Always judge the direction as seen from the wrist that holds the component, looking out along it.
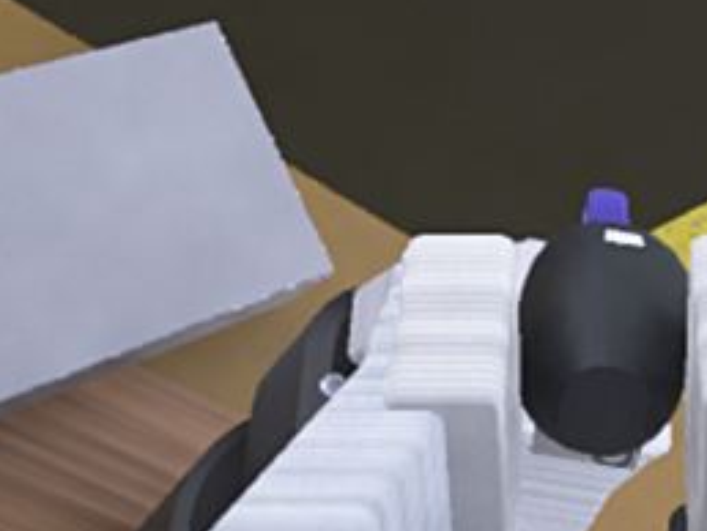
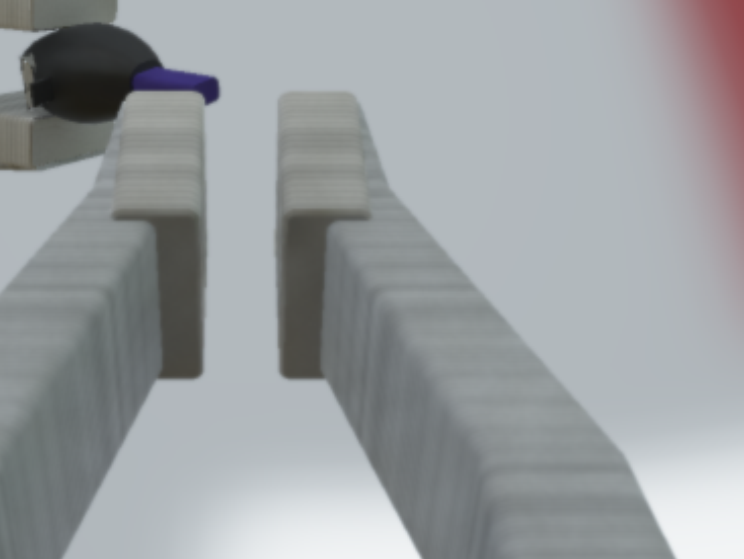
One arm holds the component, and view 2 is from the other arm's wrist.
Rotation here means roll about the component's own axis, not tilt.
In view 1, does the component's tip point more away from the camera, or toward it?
Away
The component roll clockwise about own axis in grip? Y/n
Yes
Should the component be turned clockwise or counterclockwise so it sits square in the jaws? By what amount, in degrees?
Counterclockwise, 11°
